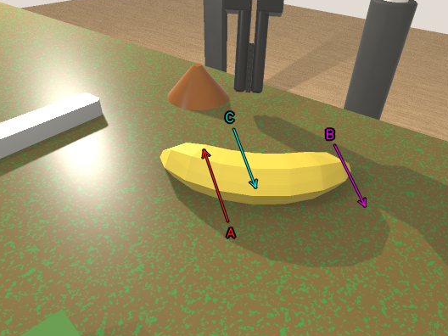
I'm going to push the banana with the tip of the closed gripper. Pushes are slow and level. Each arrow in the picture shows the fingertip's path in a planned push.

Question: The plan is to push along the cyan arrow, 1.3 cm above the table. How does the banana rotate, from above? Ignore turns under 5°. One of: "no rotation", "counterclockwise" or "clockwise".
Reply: counterclockwise
